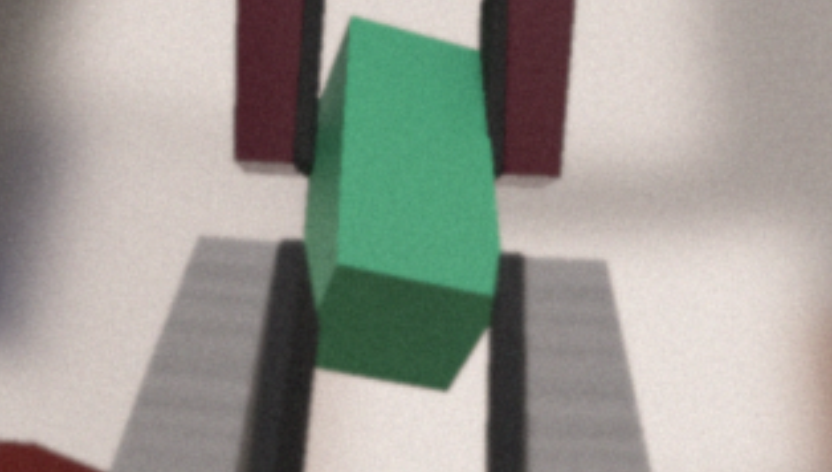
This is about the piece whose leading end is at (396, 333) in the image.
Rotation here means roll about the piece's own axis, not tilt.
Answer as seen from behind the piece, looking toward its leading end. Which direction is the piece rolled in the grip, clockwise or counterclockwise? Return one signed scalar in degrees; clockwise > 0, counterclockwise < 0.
-15
